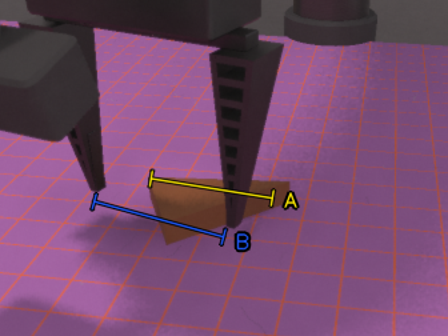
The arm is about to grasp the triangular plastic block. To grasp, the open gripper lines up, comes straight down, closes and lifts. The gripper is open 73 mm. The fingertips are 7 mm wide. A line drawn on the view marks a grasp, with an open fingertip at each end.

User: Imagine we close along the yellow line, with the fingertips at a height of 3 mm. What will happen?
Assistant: A finger hits the triangular plastic block on the way in.
